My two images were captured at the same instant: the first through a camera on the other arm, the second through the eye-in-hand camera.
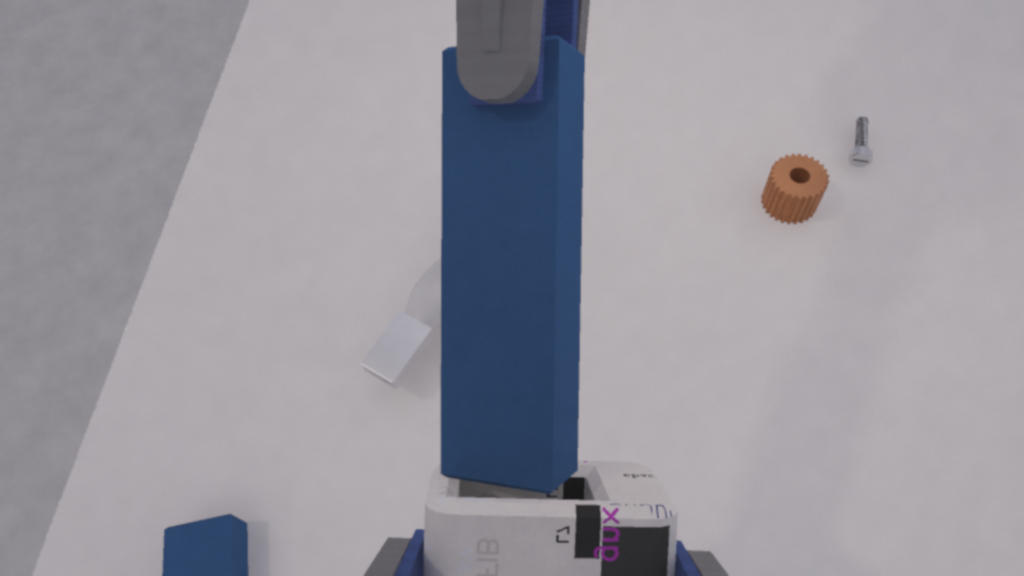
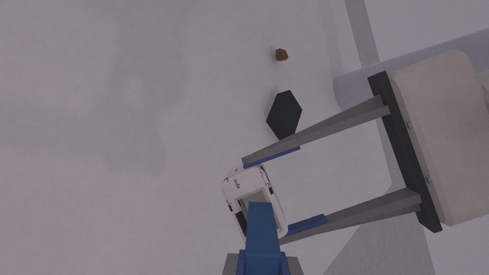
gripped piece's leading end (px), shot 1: [509, 476]
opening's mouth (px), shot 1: [525, 479]
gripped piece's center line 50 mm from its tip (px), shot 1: [512, 223]
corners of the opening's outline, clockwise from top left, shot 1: [460, 464], [586, 468], [598, 496], [457, 493]
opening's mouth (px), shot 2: [258, 215]
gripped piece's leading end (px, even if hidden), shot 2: [259, 220]
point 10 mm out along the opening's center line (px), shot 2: [258, 219]
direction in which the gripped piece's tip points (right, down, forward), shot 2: [0.03, -0.06, 1.00]
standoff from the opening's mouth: 0.4 mm
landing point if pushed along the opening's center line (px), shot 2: [259, 220]
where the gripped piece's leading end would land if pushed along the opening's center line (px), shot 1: [509, 478]

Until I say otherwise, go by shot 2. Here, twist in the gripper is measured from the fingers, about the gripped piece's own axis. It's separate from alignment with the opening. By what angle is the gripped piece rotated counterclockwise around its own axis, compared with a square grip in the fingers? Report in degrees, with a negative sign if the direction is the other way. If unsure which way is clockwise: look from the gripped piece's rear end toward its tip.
0.0

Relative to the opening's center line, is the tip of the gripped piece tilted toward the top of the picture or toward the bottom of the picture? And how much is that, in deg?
up, 1.5 deg

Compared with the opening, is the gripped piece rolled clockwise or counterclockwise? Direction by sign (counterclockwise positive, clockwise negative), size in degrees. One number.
-26.1

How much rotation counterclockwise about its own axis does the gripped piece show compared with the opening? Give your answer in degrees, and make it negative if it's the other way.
-26.1

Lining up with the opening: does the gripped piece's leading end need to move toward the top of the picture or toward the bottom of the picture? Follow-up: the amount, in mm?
up, 3.2 mm
